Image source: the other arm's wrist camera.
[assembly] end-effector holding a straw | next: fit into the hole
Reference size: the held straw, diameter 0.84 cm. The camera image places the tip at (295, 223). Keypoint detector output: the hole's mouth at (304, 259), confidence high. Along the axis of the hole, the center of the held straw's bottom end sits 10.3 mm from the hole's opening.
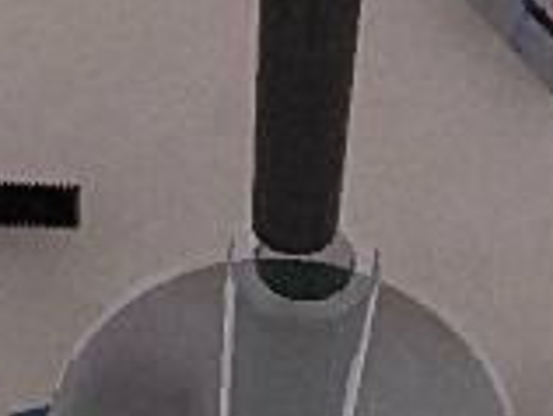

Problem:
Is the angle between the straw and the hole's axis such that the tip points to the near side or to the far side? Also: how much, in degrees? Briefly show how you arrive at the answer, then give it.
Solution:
If it were straight, the straw would be seen about 38° from end-on
It's seen about 43° from end-on
Its rear end leans 43 - 38 = 5° to the far side, so its tip points to the near side
Answer: near side, 5°

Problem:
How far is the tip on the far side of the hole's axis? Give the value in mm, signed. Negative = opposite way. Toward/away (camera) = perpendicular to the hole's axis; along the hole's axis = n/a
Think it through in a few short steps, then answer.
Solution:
Tip at (295, 223), hole at (304, 259)
Gap along the axis ≈ 10.3 mm
Pushed straight in, it lands at (288, 285)
Its miss has a component of 27.8 px to the near side
Scale that way ≈ 7.9 px/mm
Offset = 27.8 / 7.9 = 3.5 mm
Answer: -3.5

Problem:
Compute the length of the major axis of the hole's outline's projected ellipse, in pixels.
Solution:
103 px

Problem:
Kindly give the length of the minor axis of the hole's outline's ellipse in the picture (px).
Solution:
82 px

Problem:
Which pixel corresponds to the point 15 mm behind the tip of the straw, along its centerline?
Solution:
(302, 106)

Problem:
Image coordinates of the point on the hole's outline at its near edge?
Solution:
(300, 300)

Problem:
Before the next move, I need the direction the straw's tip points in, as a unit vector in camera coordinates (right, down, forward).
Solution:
[-0.01, 0.63, 0.78]
